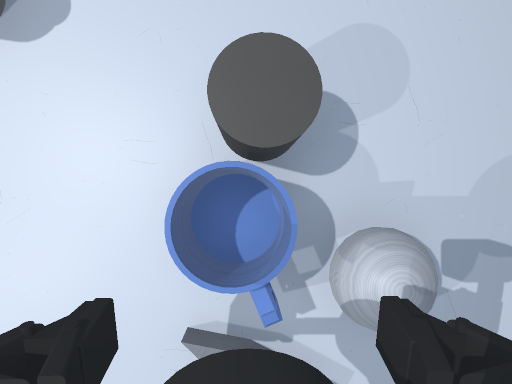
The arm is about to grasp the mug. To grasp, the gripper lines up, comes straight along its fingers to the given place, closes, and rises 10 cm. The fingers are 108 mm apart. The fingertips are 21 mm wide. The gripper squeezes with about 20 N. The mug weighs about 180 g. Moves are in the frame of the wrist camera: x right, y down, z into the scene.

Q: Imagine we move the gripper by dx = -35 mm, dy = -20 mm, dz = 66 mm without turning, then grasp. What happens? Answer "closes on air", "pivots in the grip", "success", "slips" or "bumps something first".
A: bumps something first
